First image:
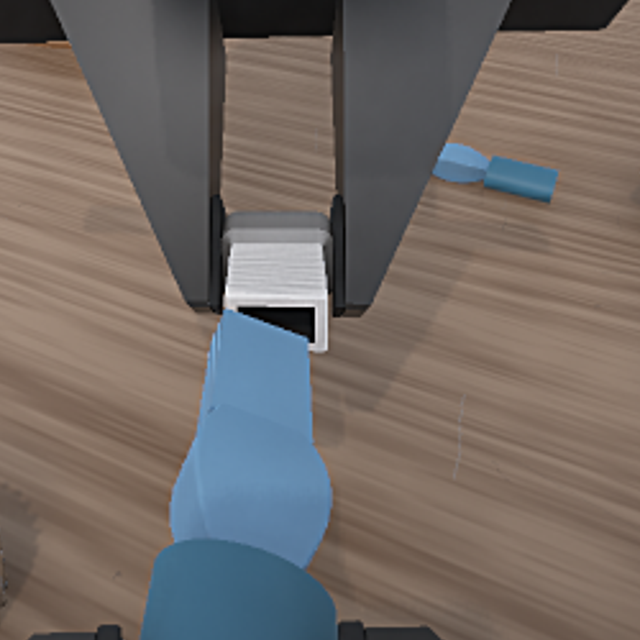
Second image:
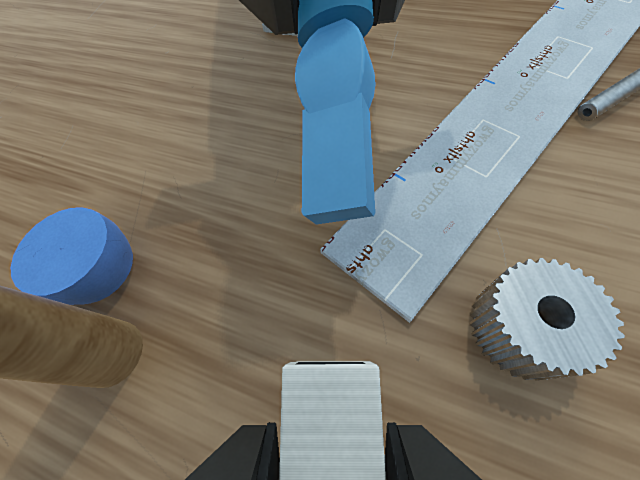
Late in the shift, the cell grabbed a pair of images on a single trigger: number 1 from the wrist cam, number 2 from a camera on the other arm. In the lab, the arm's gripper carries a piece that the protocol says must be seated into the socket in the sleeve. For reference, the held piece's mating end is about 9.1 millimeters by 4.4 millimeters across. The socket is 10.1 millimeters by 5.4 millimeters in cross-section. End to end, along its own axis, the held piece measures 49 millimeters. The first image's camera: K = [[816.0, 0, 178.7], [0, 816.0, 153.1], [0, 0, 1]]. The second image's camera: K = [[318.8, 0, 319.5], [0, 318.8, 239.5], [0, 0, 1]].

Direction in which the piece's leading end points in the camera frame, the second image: [0.01, 0.96, -0.27]
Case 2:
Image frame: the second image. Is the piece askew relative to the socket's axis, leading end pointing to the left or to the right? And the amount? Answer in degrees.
0 degrees
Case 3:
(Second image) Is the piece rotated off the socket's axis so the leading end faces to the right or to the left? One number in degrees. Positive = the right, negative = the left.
0
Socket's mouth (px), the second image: (330, 363)
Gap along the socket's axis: 19.3 mm
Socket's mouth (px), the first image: (275, 324)
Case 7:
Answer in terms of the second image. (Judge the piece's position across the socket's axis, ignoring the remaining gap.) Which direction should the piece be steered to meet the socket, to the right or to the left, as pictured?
It should be steered to the left.
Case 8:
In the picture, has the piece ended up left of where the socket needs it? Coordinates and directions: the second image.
No
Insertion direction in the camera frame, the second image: [0.01, 0.95, -0.31]
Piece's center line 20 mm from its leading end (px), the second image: (335, 92)
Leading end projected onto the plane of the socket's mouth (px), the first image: (263, 252)
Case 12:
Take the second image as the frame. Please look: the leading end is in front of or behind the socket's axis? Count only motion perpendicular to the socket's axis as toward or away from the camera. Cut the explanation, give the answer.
In front
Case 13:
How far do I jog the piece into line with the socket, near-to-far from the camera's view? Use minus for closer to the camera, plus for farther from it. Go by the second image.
+10.5 mm
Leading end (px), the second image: (338, 215)
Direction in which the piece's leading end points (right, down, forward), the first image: [0.12, -0.32, 0.94]
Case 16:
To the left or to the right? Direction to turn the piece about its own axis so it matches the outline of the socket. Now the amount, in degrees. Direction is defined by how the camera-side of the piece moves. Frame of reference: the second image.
22 degrees right
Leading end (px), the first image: (259, 339)
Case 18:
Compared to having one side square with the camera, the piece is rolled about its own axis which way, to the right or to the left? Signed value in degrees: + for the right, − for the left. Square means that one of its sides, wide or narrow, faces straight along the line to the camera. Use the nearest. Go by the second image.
-20
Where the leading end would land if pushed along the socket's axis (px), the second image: (342, 368)
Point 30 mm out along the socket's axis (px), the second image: (327, 182)
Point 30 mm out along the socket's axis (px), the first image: (272, 495)
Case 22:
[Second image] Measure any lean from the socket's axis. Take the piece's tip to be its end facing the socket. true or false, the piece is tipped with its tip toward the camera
false
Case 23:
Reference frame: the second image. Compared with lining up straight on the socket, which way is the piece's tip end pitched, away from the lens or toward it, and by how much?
Away from the lens, 2°
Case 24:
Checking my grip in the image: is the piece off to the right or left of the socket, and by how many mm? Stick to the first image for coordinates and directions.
Left, 1.9 mm
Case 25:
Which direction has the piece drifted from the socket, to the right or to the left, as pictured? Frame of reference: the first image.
It has drifted to the left.
